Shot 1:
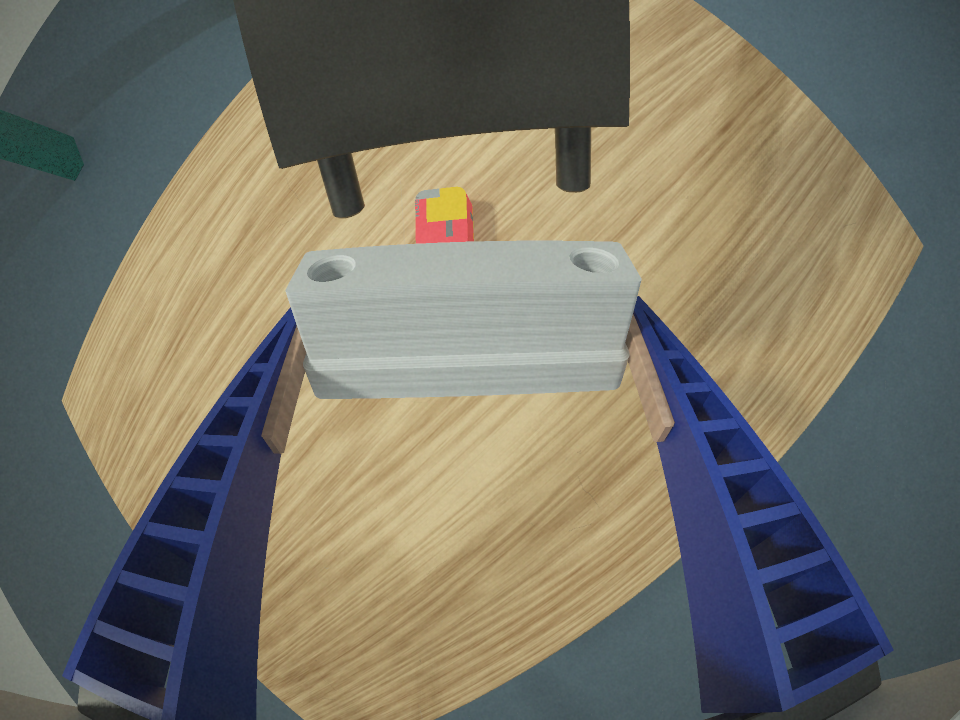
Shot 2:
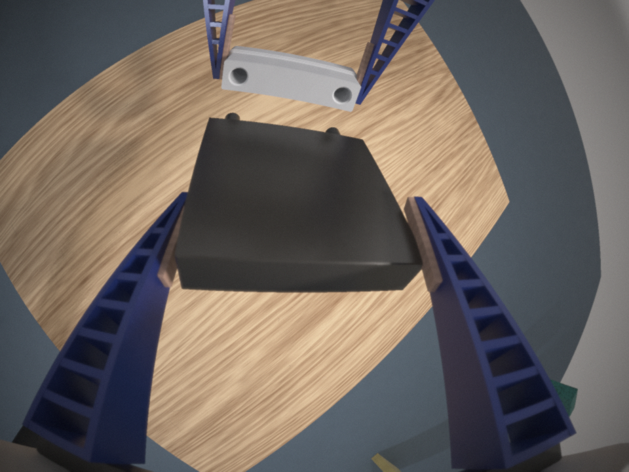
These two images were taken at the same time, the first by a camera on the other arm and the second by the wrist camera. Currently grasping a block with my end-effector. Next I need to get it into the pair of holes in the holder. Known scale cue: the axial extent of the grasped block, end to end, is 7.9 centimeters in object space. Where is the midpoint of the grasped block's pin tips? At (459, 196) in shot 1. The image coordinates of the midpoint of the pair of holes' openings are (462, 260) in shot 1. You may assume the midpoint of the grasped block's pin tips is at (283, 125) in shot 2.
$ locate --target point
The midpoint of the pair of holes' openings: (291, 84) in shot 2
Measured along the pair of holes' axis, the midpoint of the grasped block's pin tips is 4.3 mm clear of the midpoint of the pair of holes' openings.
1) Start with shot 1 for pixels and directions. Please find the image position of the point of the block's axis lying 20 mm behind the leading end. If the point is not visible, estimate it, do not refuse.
(445, 98)

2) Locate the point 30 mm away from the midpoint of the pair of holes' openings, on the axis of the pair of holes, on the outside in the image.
(456, 78)

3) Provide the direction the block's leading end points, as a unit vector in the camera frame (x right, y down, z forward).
[0.10, 0.71, 0.69]

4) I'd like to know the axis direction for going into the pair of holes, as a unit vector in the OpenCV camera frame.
[0.01, 0.73, 0.69]

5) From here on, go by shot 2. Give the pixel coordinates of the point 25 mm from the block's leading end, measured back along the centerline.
(288, 155)

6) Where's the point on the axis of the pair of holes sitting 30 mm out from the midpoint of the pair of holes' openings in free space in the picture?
(290, 112)

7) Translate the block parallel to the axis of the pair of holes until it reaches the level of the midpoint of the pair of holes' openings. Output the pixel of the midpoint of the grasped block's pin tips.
(283, 121)

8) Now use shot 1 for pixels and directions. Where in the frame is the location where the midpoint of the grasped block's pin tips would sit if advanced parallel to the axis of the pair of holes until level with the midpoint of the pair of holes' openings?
(459, 216)

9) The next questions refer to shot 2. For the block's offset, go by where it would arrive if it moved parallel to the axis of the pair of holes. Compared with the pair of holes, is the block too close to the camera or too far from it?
Too far

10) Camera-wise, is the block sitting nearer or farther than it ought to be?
farther

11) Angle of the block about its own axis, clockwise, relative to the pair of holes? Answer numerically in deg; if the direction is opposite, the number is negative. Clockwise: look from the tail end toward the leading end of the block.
1

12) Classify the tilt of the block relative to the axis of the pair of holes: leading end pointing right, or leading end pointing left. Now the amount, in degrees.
6° left

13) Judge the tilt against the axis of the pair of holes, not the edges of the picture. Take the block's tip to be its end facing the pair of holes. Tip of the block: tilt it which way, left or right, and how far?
6° to the right

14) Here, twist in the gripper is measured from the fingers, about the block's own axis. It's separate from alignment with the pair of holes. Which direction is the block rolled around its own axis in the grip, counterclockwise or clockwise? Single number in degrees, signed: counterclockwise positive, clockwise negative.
-13

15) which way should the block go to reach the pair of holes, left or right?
right

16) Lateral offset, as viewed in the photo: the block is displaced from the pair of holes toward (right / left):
Left

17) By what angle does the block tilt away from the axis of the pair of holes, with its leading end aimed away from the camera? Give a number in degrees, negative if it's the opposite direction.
0

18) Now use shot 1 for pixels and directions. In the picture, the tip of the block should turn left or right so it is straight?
left

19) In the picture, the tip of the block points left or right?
right
